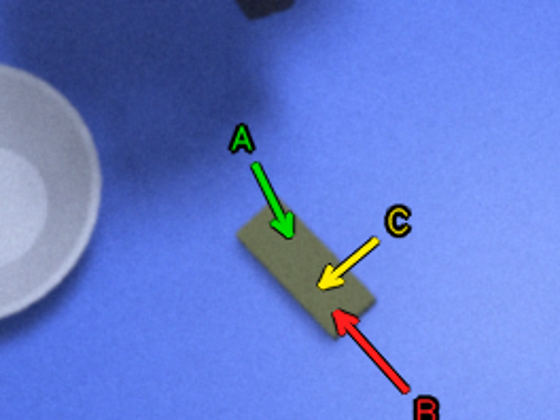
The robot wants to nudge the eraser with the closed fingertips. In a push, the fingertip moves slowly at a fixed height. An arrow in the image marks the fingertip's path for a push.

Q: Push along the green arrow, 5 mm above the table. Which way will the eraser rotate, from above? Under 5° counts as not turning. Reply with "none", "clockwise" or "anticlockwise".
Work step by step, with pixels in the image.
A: The push goes from (255, 165) to (289, 234).
In the image, it goes mostly down.
The center of mass is at (306, 268).
The push's line passes through the center of mass.
Pushing down, through the center of mass, slides it with almost no turn.
Answer: none
